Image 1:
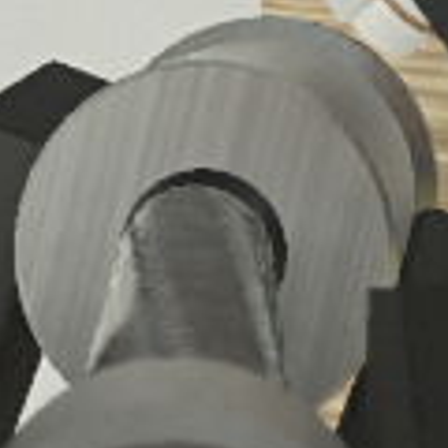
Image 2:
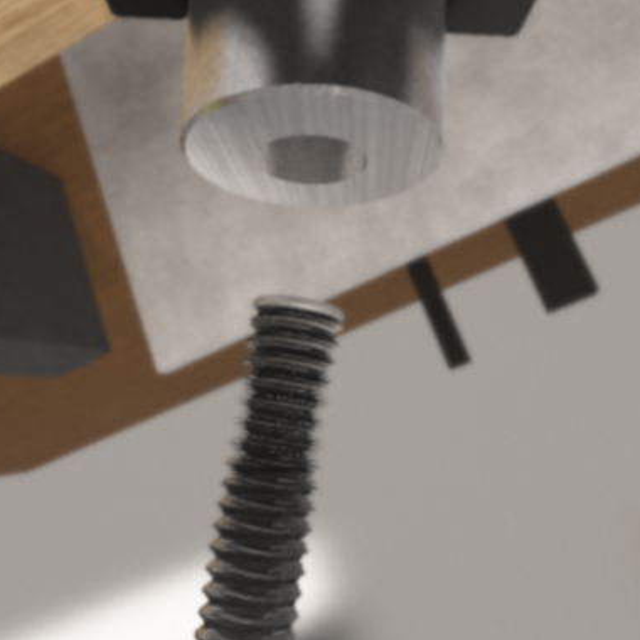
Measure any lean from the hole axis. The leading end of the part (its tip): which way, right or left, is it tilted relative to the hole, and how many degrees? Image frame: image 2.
Right, 7.0°
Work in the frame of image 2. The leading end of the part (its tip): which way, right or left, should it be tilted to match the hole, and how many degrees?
Left, 7.0°
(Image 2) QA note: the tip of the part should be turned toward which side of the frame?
Left
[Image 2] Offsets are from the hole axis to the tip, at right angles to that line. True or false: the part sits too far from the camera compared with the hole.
True
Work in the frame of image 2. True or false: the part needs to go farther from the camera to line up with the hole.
False
